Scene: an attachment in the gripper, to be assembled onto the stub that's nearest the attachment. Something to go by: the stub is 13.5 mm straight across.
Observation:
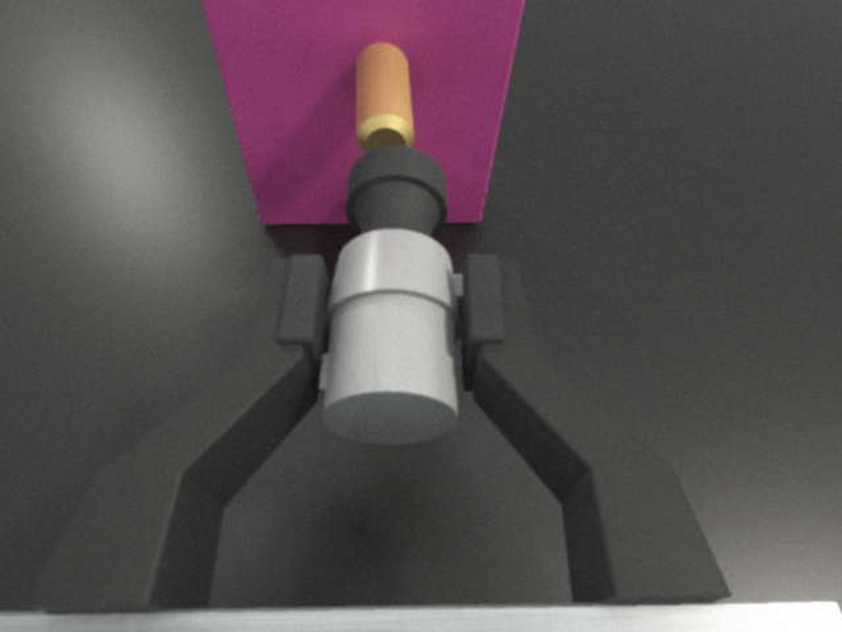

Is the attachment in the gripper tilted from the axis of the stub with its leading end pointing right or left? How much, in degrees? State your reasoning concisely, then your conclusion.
Leading end at (397, 184)
50 mm back along its center line: (391, 383)
If it were straight, that would be at (409, 382)
The difference has a component of 17.7 px left
At about 5.59 px/mm, that's 17.7 / 5.59 = 3.2 mm
Its back end leans asin(3.2 / 50) = 4° that way, so its leading end points right
Answer: right, 4°
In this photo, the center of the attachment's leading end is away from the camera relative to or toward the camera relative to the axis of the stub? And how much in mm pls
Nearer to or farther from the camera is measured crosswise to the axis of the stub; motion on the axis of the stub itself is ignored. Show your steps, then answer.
Leading end at (397, 184), stub at (385, 144)
Gap along the axis ≈ 10.9 mm
Pushed straight on, it lands at (395, 151)
Its miss has a component of 7.2 px away from the camera
Scale that way ≈ 3.4 px/mm
Offset = 7.2 / 3.4 = 2.1 mm
Answer: away, 2.1 mm
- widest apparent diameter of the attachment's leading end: 98 px
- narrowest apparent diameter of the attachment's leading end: 72 px
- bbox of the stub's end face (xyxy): [365, 127, 405, 160]
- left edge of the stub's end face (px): (365, 145)
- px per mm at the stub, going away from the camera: 3.4
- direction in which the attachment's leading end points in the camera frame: [-0.02, -0.84, 0.54]
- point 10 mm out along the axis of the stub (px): (387, 174)
